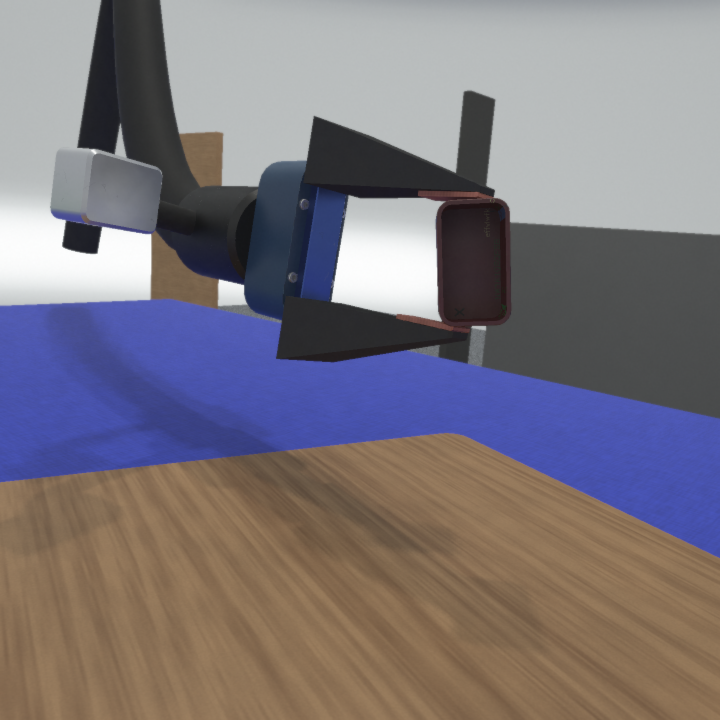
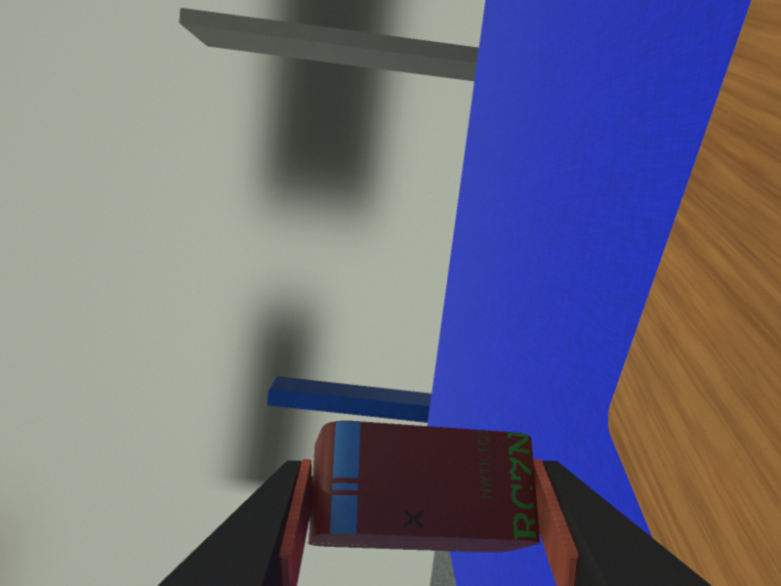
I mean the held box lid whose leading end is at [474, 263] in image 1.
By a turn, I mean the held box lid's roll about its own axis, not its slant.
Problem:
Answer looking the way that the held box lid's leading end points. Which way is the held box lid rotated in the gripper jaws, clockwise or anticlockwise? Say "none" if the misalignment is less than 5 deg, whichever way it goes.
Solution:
clockwise
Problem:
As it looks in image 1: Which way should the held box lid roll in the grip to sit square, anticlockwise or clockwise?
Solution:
clockwise
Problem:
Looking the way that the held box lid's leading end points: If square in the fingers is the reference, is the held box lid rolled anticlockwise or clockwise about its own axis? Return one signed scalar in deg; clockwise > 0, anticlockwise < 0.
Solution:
+12
